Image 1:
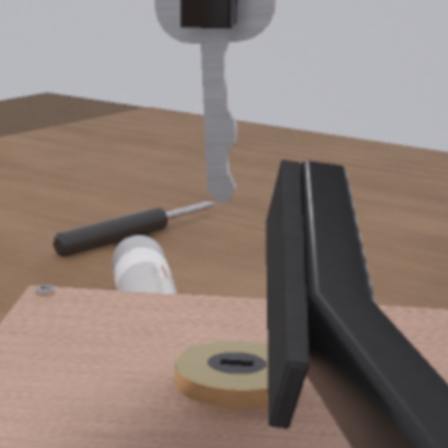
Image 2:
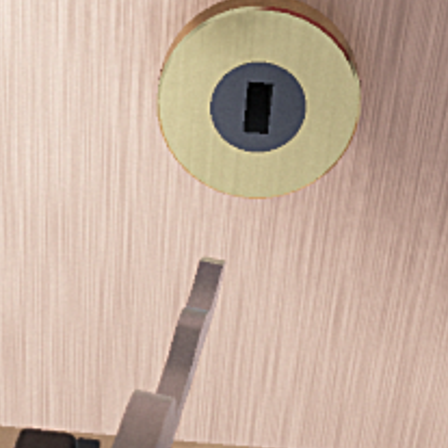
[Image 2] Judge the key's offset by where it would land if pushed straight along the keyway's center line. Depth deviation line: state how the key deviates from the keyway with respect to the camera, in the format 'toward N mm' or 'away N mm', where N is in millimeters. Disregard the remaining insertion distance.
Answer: away 4 mm
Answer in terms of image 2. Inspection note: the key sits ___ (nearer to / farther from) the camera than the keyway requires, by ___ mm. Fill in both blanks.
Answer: Farther from, 4 mm
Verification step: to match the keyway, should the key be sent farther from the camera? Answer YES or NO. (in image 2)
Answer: NO
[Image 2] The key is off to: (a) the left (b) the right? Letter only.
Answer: a
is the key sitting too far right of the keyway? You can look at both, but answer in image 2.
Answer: no
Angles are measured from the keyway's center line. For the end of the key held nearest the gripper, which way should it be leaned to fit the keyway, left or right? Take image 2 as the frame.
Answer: right
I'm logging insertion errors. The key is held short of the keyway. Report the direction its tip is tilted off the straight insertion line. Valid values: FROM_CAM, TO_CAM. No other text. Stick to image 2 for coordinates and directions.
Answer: TO_CAM
